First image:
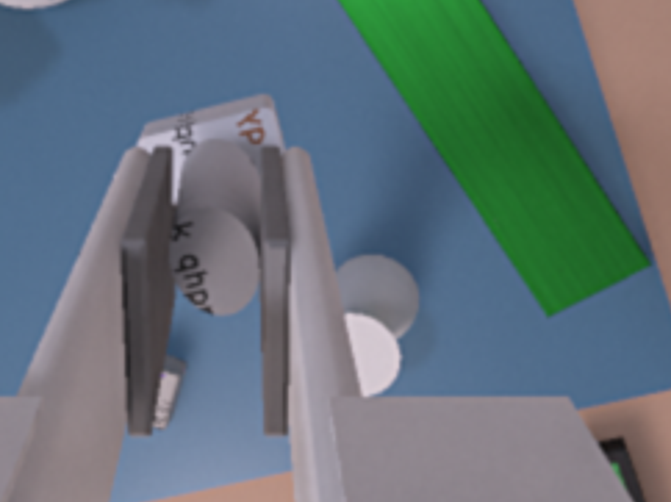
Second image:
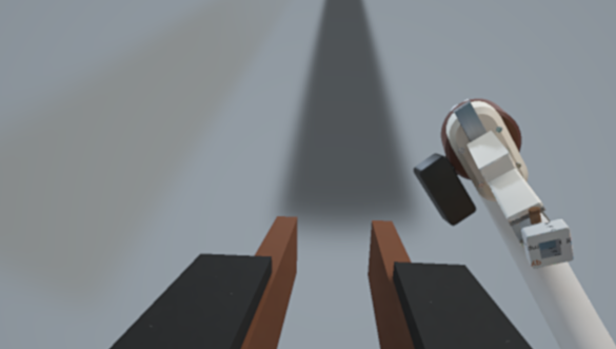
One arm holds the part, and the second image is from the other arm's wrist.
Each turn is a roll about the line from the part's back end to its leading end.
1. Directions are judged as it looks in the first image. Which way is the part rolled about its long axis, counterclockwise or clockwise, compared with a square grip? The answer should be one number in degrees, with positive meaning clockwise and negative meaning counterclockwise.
-14.3
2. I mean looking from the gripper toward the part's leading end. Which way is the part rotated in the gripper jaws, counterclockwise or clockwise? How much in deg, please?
14.3° counterclockwise
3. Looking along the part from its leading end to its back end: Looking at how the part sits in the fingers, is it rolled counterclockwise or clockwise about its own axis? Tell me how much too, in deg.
14.3° clockwise
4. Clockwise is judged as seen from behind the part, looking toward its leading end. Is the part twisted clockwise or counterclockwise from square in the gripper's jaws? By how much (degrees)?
14.3° counterclockwise
